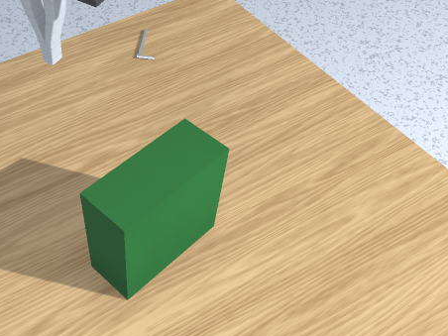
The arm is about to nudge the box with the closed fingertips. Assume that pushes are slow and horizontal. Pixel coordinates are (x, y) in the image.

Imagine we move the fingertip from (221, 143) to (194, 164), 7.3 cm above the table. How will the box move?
It slides along with almost no turn.
